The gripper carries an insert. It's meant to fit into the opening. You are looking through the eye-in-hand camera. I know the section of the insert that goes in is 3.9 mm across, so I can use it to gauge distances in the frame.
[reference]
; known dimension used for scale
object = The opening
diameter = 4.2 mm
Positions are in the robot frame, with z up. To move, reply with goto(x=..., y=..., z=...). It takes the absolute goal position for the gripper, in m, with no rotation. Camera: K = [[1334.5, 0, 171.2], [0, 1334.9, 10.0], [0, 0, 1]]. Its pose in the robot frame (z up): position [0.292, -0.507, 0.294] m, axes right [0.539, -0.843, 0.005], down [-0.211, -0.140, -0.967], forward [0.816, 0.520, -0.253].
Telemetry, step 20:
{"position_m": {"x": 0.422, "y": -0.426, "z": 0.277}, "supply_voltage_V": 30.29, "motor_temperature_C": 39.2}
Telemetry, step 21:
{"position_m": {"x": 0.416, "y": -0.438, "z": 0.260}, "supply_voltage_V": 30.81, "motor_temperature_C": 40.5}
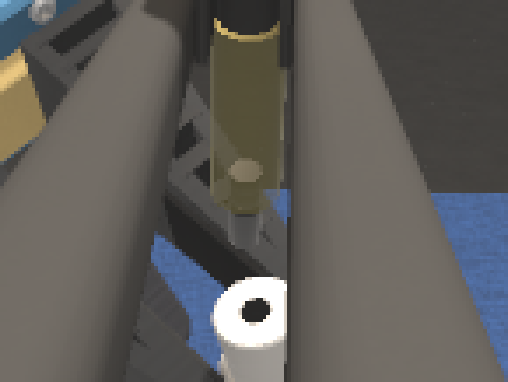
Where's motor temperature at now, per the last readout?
40.5 C

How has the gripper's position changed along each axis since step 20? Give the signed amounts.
{"x": -0.006, "y": -0.012, "z": -0.017}

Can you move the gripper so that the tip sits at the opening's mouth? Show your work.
Now at {"x": 0.416, "y": -0.438, "z": 0.260}
Move by {"x": 0.007, "y": 0.002, "z": -0.014}
x: 0.416 + 0.007 = 0.423
y: -0.438 + 0.002 = -0.436
z: 0.260 - 0.014 = 0.246
Answer: goto(x=0.423, y=-0.436, z=0.246)

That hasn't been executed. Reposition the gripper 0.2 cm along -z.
goto(x=0.416, y=-0.438, z=0.258)
